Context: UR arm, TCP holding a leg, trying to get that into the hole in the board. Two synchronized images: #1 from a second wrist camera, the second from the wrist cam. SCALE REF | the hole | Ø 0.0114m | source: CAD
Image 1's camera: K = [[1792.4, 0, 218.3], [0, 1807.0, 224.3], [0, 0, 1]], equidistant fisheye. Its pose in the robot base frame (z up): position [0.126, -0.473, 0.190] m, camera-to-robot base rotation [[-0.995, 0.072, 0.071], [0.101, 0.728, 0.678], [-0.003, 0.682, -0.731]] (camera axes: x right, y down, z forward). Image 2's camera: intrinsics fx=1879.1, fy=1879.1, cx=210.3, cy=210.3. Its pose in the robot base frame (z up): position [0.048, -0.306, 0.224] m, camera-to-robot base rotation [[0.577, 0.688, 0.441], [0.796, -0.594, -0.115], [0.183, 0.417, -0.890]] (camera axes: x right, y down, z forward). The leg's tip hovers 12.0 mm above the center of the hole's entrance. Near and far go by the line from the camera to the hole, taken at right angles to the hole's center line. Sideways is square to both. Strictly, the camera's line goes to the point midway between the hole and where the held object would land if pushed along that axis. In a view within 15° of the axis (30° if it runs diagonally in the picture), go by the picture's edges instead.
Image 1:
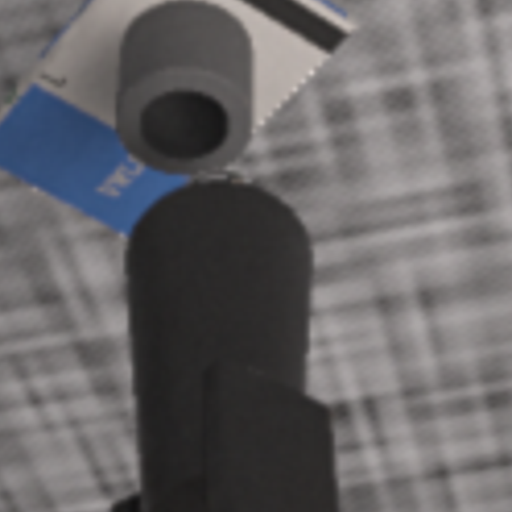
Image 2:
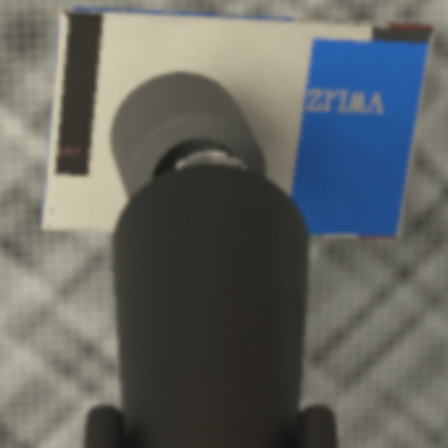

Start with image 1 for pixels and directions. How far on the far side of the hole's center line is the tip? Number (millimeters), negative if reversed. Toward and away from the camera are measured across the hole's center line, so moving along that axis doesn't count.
+2
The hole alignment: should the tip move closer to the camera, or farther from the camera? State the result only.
Closer
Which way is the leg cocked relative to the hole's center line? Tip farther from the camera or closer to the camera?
Farther
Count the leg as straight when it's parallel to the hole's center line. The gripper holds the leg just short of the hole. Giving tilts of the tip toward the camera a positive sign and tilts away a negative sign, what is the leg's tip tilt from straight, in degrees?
-12°
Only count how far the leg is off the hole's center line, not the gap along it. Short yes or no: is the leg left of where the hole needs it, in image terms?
No
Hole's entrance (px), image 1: (184, 125)
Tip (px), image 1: (218, 201)
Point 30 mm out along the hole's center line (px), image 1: (180, 297)
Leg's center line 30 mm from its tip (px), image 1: (219, 345)
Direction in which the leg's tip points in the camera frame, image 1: [0.00, -0.52, 0.86]
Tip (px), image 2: (210, 187)
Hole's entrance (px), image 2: (197, 181)
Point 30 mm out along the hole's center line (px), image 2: (246, 293)
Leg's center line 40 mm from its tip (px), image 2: (210, 393)
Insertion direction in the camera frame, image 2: [-0.18, -0.42, 0.89]
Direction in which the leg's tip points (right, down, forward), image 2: [0.00, -0.51, 0.86]
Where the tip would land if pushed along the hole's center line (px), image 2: (192, 146)
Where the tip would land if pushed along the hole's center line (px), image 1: (218, 136)
